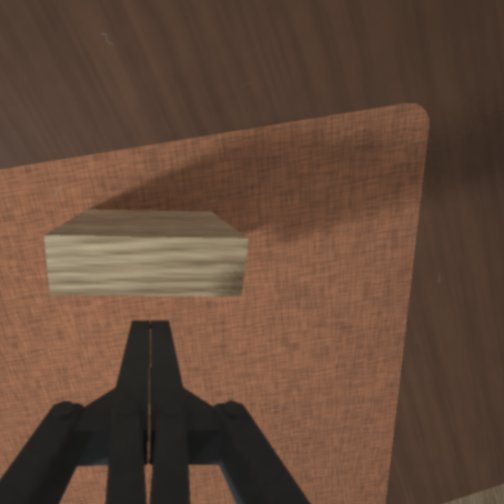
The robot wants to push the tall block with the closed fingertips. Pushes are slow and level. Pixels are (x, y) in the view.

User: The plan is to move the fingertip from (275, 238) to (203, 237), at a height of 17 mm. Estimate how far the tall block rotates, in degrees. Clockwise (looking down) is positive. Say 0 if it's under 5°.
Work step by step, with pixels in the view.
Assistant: In the view, it goes mostly left.
The center of mass is at (148, 243). Projected to the push's height, it's at (148, 236).
The push's line passes through the center of mass.
Pushing left, through the center of mass, slides it with almost no turn.
Answer: 0
